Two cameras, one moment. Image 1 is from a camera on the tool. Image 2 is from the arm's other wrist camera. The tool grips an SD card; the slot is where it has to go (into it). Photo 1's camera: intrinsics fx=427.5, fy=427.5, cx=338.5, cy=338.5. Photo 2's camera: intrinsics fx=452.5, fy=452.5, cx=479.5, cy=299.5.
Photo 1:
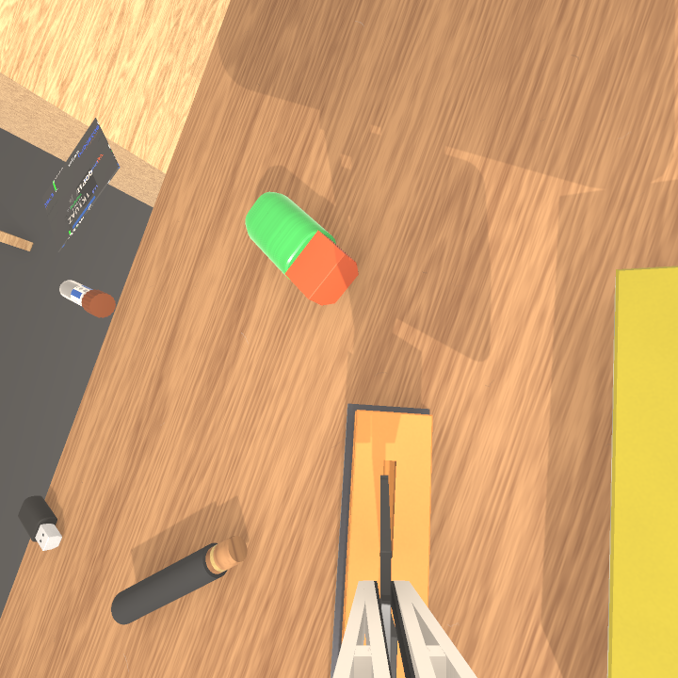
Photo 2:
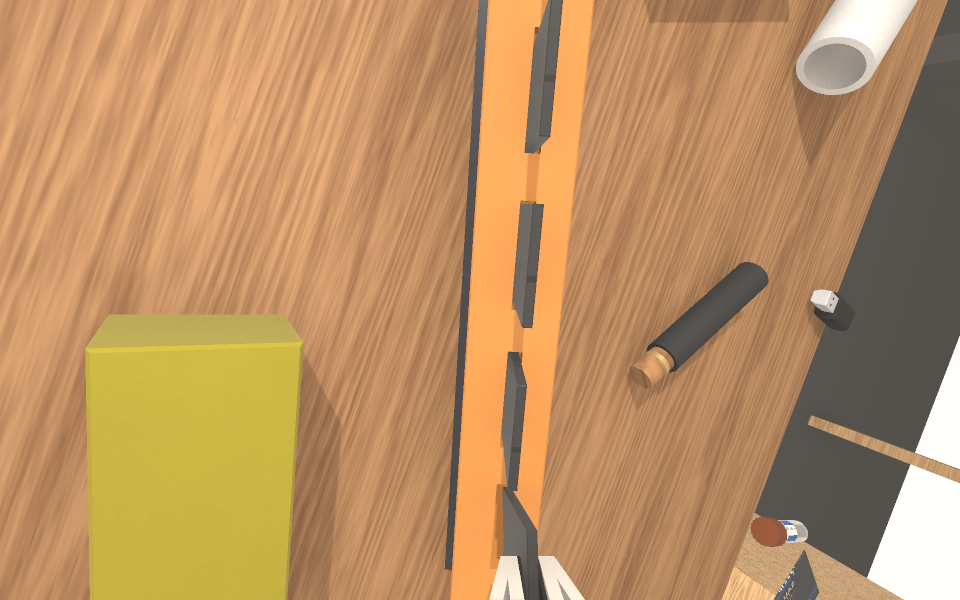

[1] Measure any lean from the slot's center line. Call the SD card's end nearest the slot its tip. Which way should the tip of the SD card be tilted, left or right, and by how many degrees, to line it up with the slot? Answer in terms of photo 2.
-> Right, 7 degrees
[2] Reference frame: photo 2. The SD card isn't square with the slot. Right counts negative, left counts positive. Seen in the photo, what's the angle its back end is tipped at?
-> -7°
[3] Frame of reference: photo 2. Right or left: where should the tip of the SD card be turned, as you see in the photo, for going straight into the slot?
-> right
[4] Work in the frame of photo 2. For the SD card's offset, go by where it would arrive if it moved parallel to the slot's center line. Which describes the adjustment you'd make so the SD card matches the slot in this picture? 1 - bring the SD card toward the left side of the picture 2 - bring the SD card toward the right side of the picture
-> 1
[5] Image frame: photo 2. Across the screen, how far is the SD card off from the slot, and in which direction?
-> 1.7 mm to the right
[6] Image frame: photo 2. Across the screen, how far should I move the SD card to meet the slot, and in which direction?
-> 1.7 mm to the left
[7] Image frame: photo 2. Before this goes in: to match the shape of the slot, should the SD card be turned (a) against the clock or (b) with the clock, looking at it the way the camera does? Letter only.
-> b
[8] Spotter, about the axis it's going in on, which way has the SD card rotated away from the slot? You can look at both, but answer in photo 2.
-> Counterclockwise
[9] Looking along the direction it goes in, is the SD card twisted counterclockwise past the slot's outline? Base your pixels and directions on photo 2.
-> Yes.
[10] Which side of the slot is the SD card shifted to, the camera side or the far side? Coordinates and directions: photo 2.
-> The camera side, 1.3 mm.
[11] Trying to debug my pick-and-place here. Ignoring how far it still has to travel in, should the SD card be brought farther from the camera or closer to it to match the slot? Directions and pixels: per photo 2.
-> Farther
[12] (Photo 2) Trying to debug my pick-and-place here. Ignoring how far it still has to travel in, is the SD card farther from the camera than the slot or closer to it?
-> Closer
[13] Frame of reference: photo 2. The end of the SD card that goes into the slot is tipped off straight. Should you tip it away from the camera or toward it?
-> toward
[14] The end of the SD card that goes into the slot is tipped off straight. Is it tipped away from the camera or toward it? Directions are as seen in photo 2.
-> away
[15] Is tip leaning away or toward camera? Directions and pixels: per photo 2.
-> away
